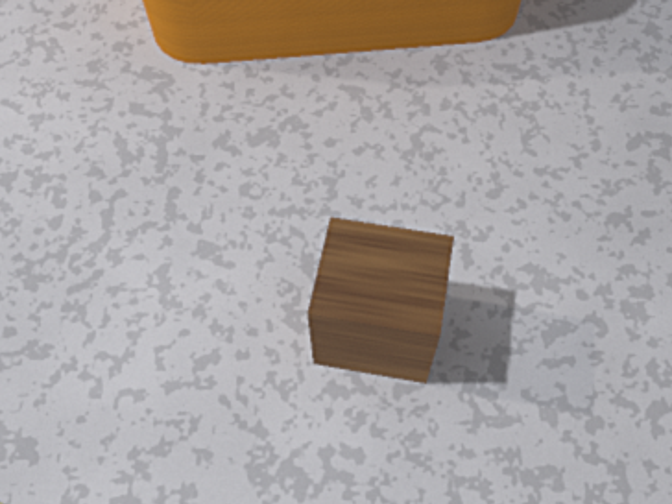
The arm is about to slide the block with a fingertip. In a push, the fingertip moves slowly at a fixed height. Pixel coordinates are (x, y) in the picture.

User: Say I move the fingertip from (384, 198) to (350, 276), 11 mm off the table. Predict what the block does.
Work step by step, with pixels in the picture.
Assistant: In the picture, it goes mostly down.
The center of mass is at (380, 303). Projected to the push's height, it's at (379, 311).
The push's line passes left of the center of mass.
Pushing down, left of the center of mass, turns it counterclockwise.
Answer: It slides, and turns counterclockwise by about 15° (seen from above).
